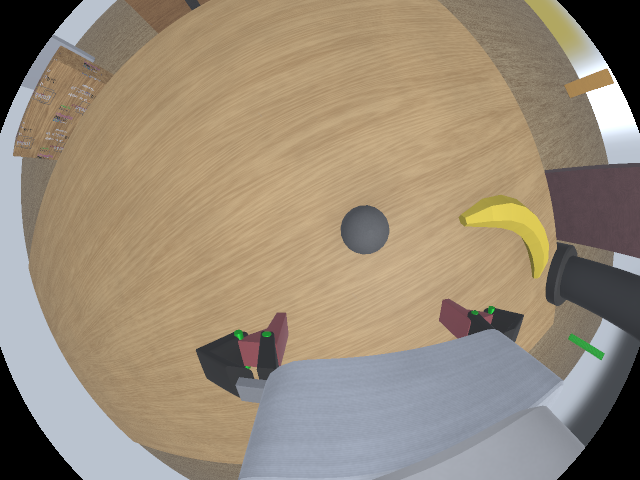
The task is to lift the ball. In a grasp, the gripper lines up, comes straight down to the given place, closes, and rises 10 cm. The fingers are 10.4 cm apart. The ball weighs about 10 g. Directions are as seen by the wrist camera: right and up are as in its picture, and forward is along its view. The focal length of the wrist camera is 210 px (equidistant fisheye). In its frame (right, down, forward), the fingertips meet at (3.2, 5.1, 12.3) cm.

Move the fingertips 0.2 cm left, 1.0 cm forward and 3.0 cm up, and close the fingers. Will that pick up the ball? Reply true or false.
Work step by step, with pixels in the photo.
Open fingertips: (284, 274) and (434, 266)
Their height above the table: 2.1 cm
Way in: clear.
Between the pads: nothing. They close 0.3 cm to the side of it.
Answer: false

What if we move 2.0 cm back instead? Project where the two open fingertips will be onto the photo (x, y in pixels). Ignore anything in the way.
(282, 338) and (456, 320)
